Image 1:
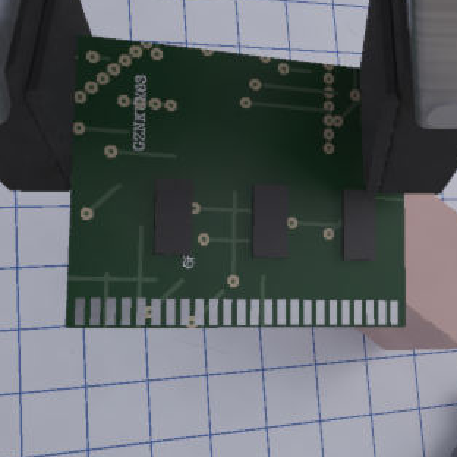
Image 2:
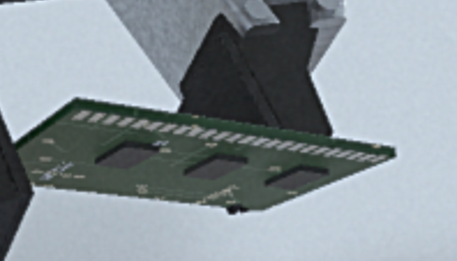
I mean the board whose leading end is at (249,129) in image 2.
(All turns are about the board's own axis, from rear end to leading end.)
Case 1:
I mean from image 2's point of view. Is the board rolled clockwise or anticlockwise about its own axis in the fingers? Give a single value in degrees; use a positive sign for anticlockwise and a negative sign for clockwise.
-18
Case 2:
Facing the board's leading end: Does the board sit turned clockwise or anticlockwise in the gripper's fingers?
Clockwise
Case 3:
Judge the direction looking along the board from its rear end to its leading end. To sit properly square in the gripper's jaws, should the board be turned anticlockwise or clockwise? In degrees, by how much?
18° clockwise
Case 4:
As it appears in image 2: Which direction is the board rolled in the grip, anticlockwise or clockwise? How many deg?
18° clockwise
